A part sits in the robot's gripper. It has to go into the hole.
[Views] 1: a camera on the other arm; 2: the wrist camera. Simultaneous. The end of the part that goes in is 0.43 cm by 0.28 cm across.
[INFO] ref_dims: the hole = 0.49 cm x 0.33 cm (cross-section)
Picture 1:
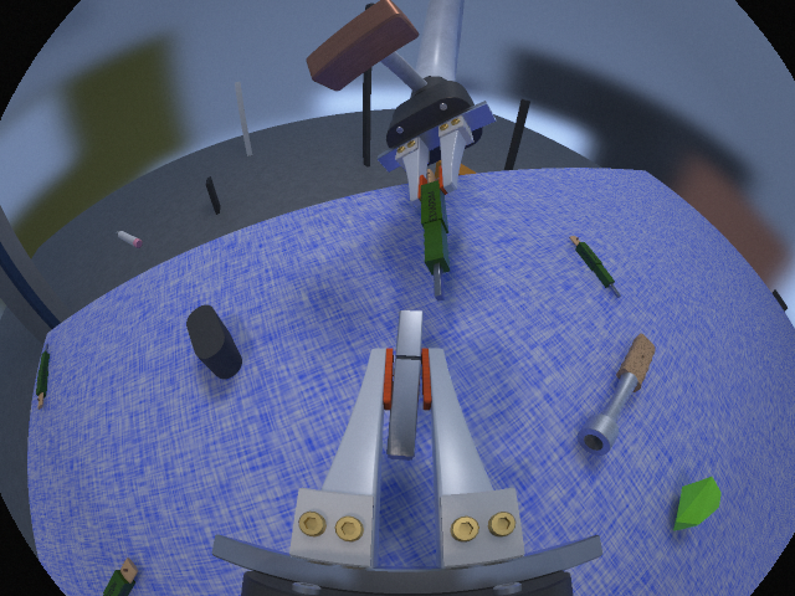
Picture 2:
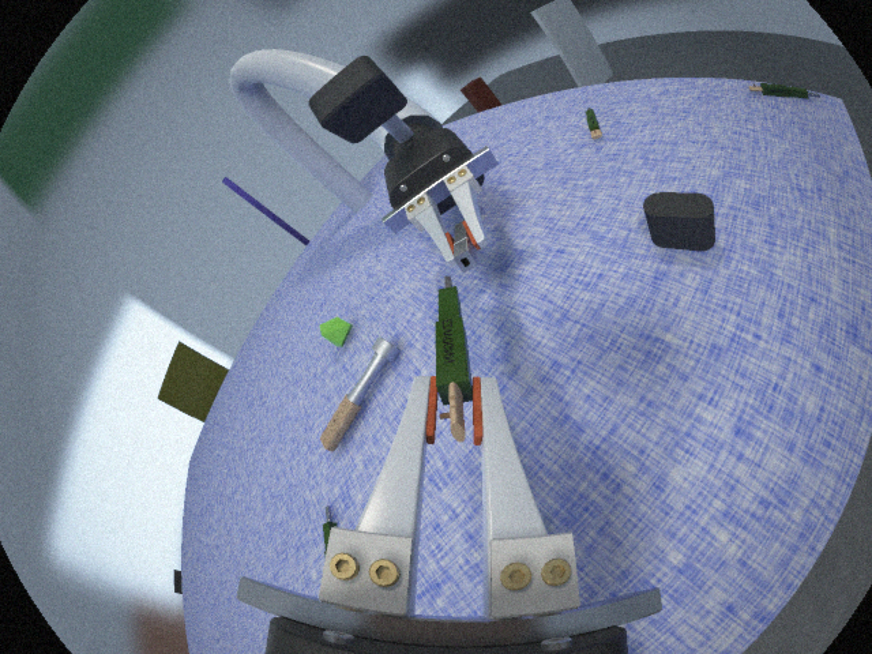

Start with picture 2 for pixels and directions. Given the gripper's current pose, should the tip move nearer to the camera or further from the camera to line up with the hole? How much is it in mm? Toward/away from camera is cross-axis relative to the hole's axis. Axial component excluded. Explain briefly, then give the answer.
Picture 2: tip at x=448, y=279, hole at x=465, y=262
Picture 1: tip at x=439, y=298, hole at x=411, y=317
Let g be the gap along the axis, d the offset away from picture 2's camera, and s the offset to the right in picture 2
s ≈ -7.9 mm
In picture 2 it looks 7.6 mm out along the axis: 0.45 g + 0.89 d + 0.05 s = 7.6
In picture 1 it looks 7.5 mm out along the axis: 0.89 g - 0.36 d - 0.26 s = 7.5
Solving: g = 8.1 mm, d = 4.9 mm
So: 4.9 mm nearer

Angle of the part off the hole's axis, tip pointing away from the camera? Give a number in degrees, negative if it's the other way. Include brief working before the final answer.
Tip at x=448, y=279
50 mm back along its center line: x=453, y=356
If it were straight, that would be at x=443, y=356
The difference has a component of 0.0 px nearer to the camera
At about 2.19 px/mm, that's 0.0 / 2.19 = 0.0 mm
Its tail end leans asin(0.0 / 50) = 0° that way
So: 0
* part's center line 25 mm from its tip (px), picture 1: x=436, y=247
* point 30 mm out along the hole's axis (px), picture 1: x=416, y=250
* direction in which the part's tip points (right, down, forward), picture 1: [-0.02, 0.86, -0.51]
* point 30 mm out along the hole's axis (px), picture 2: x=466, y=296
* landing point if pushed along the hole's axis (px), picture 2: x=448, y=271
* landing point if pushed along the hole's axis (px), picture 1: x=438, y=318
